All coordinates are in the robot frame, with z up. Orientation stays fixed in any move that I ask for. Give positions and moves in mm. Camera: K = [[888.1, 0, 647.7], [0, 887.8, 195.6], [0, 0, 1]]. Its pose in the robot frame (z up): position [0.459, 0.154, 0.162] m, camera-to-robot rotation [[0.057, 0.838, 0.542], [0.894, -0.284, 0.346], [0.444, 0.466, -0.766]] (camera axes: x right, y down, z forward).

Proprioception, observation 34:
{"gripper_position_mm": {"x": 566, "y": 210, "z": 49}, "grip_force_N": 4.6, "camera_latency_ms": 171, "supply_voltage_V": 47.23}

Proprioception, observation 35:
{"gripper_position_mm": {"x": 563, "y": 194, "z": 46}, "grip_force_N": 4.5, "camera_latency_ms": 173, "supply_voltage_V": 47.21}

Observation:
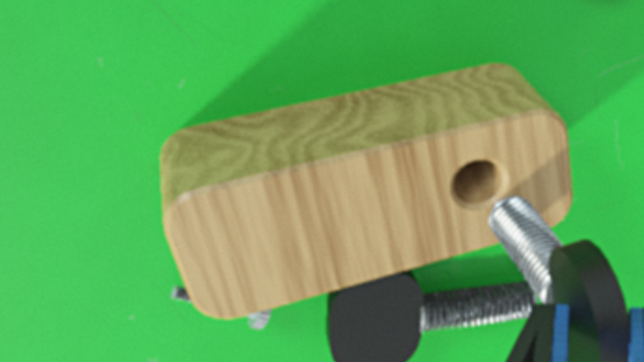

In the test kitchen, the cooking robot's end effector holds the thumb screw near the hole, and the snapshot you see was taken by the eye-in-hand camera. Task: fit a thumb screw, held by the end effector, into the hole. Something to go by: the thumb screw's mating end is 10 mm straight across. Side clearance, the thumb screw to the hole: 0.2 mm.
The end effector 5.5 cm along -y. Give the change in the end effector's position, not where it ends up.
{"x": 0, "y": -55, "z": 0}
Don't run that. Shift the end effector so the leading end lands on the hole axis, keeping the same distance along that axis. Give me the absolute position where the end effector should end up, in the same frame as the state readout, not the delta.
{"x": 554, "y": 189, "z": 46}
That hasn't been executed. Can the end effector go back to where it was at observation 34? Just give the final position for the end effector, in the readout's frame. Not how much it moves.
{"x": 566, "y": 210, "z": 49}
